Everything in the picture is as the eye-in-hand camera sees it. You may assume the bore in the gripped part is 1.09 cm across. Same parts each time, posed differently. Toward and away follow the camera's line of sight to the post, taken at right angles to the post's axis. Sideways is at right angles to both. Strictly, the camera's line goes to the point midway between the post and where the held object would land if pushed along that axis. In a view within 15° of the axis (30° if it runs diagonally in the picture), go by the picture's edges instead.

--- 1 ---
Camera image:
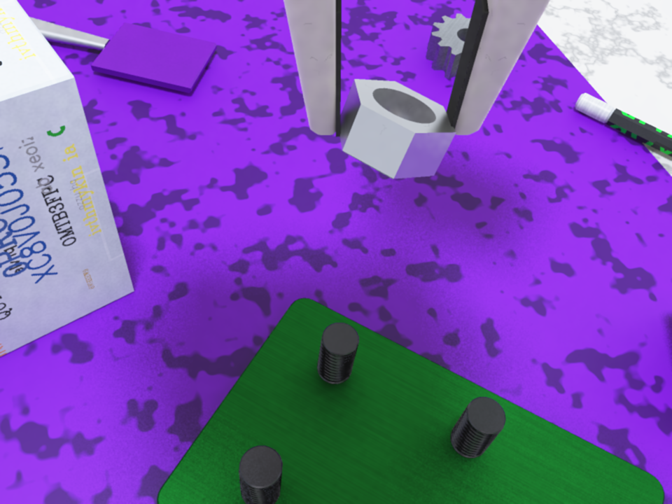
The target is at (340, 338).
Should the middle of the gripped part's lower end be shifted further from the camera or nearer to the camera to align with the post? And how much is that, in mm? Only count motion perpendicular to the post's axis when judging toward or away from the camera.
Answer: further, 3.9 mm

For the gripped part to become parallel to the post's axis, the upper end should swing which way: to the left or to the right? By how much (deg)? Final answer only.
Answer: left, 11°

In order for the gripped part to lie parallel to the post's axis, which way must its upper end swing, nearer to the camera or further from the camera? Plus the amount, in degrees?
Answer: nearer, 18°

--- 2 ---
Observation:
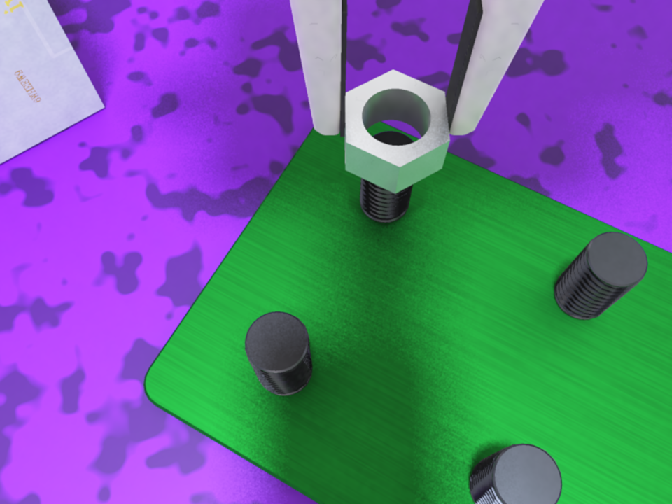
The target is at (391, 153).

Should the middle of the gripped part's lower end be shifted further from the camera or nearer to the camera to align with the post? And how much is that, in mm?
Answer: 0.0 mm

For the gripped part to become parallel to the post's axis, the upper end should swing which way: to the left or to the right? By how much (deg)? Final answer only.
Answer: 0°

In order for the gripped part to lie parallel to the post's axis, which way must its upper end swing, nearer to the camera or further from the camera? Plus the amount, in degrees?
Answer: 0°

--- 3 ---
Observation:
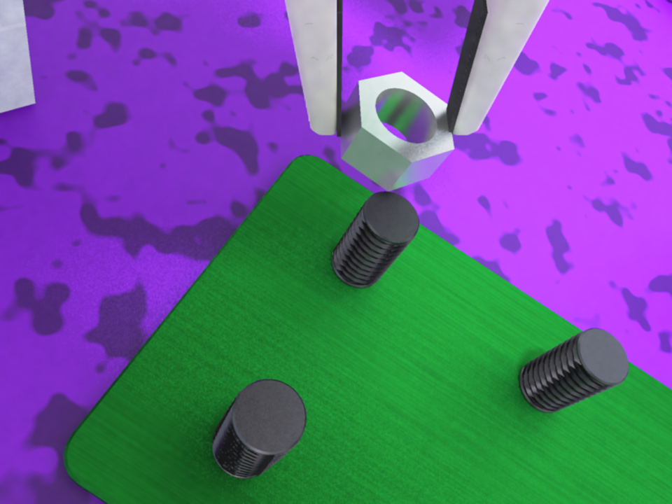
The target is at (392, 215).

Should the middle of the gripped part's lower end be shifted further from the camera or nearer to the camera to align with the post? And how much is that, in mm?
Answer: nearer, 10.7 mm

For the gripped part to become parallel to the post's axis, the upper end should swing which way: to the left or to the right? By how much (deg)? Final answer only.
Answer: left, 3°

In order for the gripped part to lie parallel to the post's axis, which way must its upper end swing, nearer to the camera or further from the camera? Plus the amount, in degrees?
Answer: nearer, 2°

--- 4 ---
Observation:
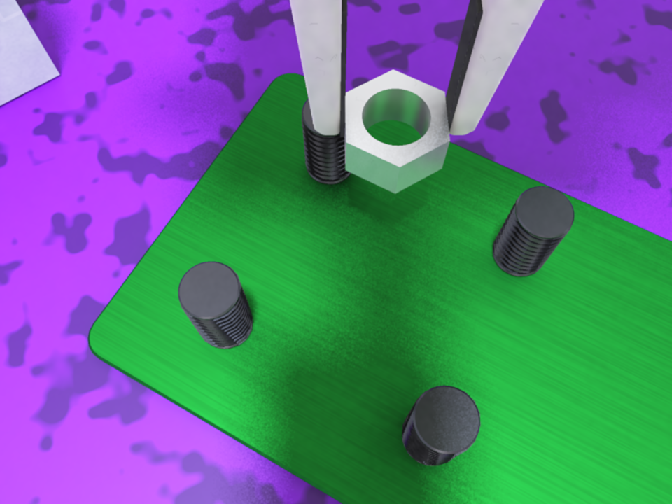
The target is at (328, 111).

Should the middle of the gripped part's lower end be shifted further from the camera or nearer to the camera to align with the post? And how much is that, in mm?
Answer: further, 7.4 mm

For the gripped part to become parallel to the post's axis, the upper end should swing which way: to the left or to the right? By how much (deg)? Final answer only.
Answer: 0°

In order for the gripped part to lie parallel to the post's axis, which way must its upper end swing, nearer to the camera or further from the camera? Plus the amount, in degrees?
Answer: 0°

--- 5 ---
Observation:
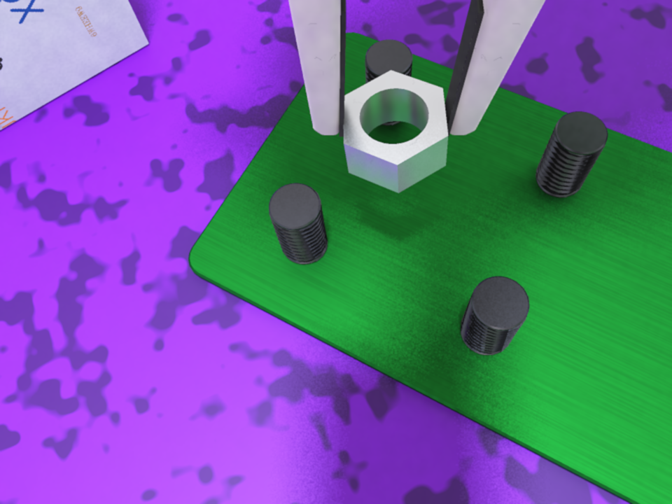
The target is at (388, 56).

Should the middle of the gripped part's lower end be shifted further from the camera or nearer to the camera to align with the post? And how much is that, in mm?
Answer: further, 28.8 mm

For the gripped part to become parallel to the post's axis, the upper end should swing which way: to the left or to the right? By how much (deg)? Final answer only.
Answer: right, 3°

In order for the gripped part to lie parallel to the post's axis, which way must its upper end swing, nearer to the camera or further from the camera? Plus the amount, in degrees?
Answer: nearer, 2°

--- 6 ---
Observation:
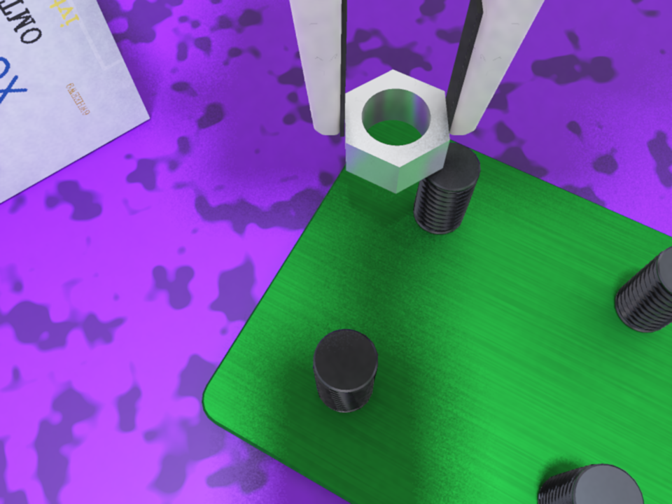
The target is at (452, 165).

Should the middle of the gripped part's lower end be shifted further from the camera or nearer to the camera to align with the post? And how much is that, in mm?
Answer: nearer, 0.4 mm

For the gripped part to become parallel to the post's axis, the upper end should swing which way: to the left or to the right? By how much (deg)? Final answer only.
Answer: right, 1°

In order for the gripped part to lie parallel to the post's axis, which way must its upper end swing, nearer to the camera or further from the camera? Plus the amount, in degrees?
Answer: 0°

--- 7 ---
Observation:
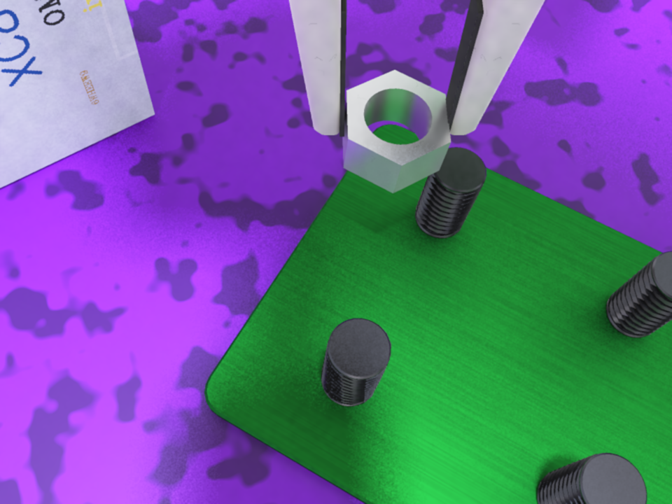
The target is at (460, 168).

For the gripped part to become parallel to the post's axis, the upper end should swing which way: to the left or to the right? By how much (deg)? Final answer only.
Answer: left, 1°

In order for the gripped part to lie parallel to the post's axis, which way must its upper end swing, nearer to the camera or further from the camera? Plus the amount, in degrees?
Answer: further, 2°

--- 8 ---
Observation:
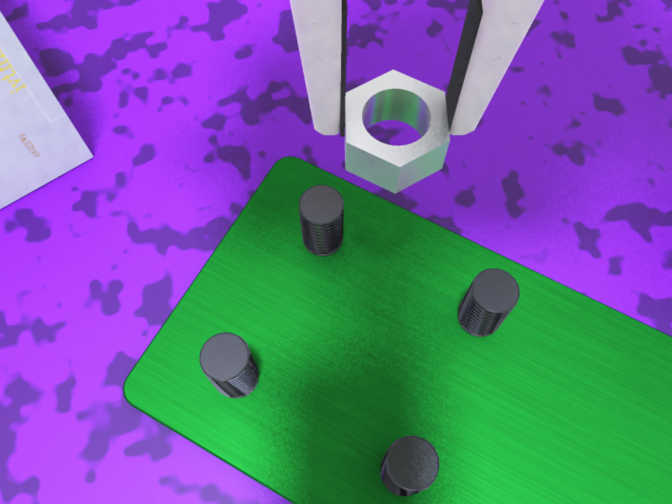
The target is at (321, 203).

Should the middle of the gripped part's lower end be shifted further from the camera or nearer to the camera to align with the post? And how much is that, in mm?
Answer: further, 4.2 mm

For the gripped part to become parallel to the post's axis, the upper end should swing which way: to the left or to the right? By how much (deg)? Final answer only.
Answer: 0°

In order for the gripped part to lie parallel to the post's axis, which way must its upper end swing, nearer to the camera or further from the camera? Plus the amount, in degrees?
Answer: 0°
